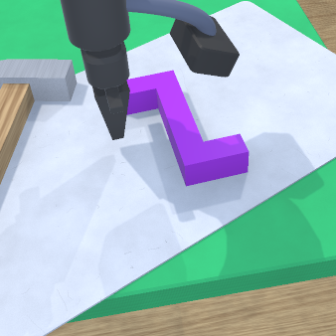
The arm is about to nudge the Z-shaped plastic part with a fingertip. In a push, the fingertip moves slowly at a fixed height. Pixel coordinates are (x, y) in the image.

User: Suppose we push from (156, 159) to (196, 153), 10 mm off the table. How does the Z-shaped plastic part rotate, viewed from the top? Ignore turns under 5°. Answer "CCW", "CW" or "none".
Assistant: CCW
